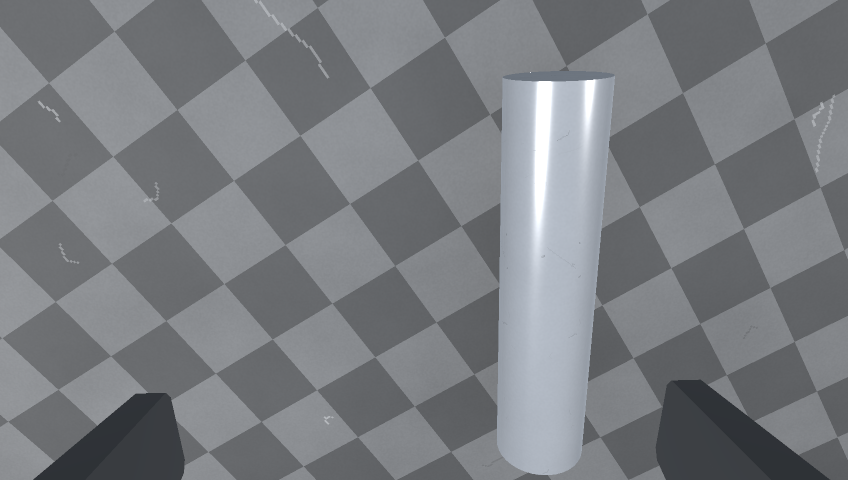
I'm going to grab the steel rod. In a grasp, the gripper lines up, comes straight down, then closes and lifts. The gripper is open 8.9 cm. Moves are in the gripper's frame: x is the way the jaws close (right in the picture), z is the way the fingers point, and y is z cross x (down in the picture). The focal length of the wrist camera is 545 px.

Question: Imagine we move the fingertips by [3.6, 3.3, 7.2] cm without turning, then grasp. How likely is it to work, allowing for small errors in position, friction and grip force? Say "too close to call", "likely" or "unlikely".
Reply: likely

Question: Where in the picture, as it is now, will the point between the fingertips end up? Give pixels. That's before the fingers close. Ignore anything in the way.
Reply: [527, 351]

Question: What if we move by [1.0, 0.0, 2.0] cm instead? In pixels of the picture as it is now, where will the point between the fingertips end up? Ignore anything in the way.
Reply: [466, 359]

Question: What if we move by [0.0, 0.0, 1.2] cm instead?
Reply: [420, 382]
